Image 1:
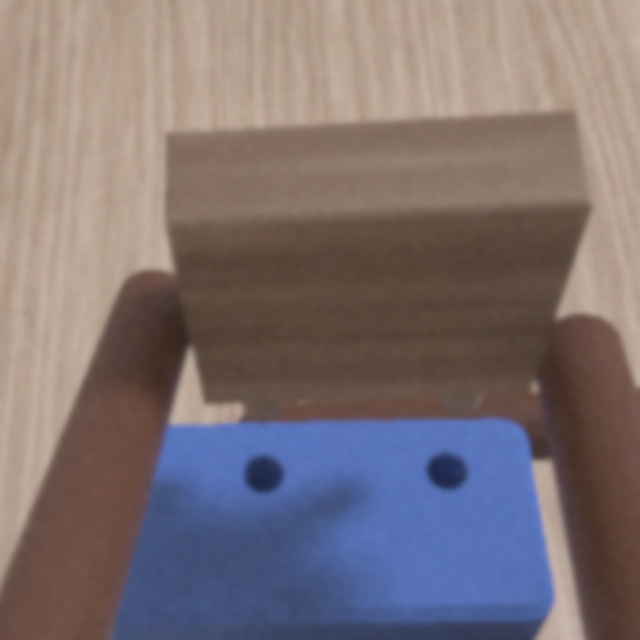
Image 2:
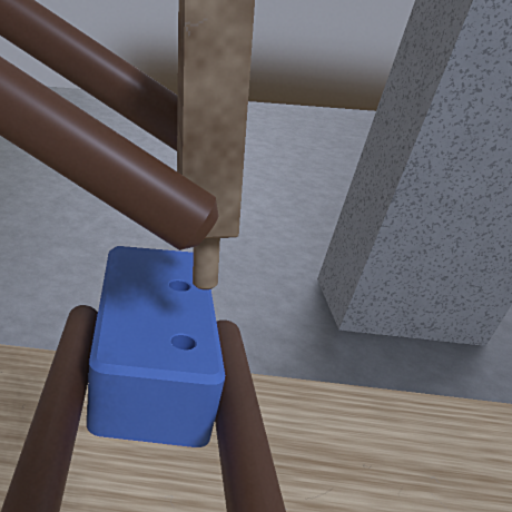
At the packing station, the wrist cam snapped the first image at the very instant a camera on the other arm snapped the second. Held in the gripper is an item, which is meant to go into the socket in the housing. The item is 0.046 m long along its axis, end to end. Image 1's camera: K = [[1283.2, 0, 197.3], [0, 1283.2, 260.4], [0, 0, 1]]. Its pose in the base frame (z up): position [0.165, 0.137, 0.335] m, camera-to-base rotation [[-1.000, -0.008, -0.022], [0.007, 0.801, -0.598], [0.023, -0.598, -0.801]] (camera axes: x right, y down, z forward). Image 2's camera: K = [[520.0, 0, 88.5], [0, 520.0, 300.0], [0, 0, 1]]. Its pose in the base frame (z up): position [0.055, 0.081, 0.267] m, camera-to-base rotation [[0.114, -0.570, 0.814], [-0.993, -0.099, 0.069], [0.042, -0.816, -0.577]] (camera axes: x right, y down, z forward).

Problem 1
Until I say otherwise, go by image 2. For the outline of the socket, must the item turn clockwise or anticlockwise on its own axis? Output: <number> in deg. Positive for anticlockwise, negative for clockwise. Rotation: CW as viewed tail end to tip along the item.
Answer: 0.6
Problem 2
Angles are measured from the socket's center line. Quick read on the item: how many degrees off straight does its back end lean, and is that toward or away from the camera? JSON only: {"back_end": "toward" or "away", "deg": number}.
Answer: {"back_end": "away", "deg": 3.2}
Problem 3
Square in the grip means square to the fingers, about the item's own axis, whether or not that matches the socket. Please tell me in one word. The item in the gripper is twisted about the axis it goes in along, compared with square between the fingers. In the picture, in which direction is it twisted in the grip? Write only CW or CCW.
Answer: CCW
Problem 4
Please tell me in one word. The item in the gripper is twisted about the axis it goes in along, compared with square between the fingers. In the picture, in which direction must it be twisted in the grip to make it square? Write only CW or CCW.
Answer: CW
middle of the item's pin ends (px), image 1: (360, 403)
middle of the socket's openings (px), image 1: (354, 472)
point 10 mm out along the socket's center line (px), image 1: (362, 429)
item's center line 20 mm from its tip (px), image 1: (364, 319)
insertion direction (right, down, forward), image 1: [0.02, 0.59, 0.80]
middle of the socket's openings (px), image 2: (181, 311)
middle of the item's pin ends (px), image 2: (201, 261)
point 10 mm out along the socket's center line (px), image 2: (188, 268)
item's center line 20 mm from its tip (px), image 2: (204, 157)
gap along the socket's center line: 12 mm
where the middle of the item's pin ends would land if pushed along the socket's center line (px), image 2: (192, 311)
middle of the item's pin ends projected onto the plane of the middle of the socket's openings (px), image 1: (352, 454)
